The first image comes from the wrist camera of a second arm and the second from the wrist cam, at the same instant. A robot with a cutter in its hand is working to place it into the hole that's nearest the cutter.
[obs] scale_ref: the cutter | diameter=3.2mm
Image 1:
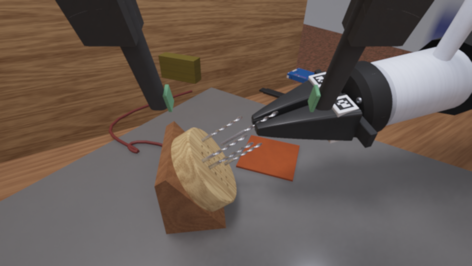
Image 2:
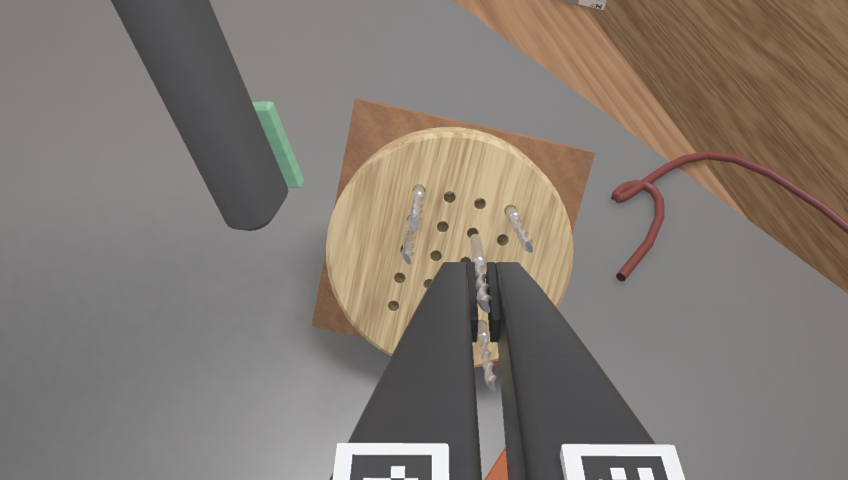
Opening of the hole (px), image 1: (208, 153)
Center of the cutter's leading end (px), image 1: (221, 144)
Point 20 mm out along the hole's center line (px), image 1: (227, 142)
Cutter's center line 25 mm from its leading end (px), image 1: (244, 130)
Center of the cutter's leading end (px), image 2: (475, 239)
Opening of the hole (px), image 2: (472, 233)
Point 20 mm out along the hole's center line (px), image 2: (476, 250)
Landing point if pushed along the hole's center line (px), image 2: (472, 227)
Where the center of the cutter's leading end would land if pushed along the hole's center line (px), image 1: (207, 152)
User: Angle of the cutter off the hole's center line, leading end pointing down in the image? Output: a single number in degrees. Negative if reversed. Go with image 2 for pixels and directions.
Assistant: 0
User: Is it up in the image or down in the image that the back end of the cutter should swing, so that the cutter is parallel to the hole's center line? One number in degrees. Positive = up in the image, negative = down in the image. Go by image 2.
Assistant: 0
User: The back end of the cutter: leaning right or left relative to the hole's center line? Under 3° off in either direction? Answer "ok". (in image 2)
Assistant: ok
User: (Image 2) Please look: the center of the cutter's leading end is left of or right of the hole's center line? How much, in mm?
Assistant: 0.1 mm left
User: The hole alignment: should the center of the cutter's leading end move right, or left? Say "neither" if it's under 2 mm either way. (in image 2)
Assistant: neither
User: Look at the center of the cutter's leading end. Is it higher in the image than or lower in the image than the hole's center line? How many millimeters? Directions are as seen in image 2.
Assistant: 2.0 mm higher
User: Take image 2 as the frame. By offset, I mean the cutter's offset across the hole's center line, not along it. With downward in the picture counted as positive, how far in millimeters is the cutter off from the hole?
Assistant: -2.0 mm
